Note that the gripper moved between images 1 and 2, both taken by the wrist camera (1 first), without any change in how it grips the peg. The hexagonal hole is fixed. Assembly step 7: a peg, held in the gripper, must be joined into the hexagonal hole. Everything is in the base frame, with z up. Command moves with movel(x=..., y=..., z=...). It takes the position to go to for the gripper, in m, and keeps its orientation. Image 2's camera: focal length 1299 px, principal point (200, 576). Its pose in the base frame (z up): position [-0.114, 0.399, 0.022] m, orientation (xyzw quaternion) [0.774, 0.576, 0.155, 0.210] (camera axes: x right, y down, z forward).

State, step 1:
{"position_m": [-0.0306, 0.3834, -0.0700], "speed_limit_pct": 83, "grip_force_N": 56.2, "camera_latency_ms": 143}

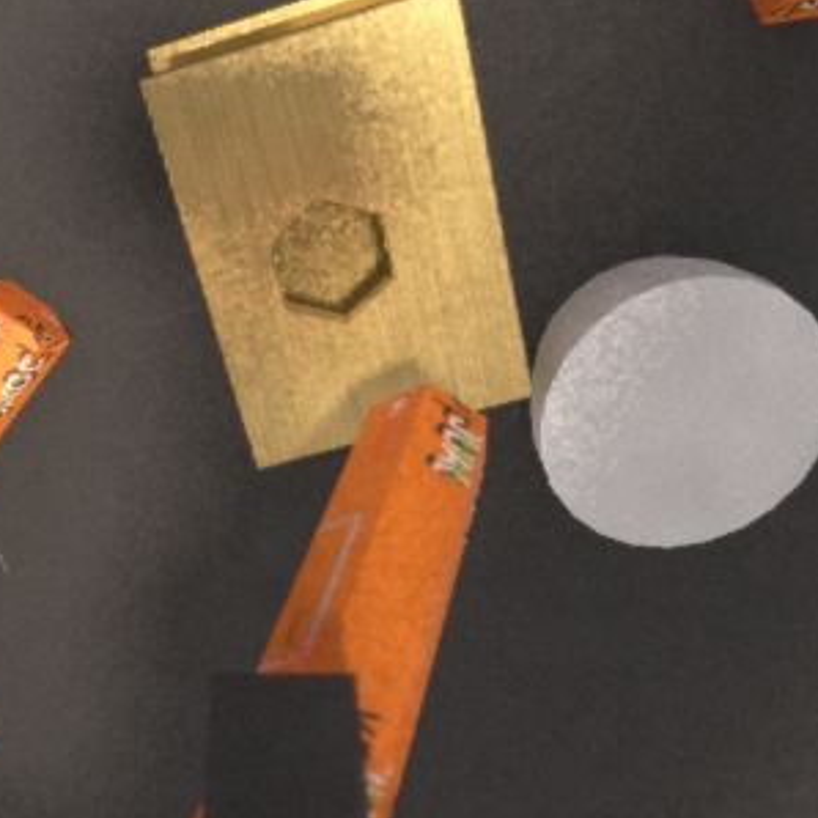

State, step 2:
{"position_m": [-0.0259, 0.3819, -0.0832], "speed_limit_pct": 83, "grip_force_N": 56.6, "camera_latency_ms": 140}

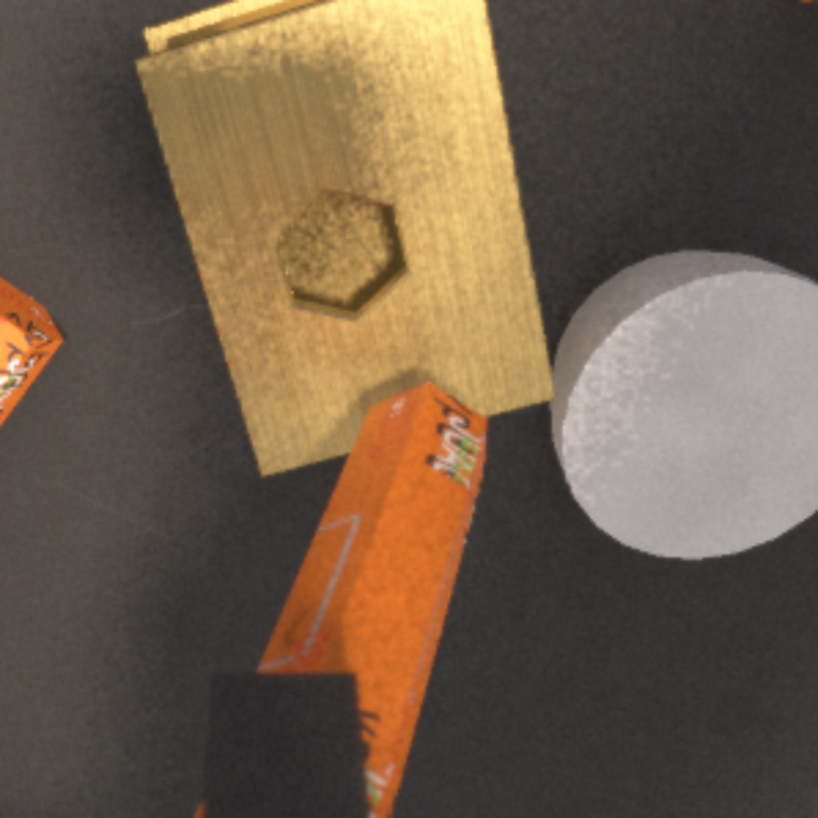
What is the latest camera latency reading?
140 ms

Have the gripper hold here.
movel(x=-0.0259, y=0.3819, z=-0.0832)

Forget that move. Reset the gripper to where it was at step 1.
movel(x=-0.0306, y=0.3834, z=-0.0700)
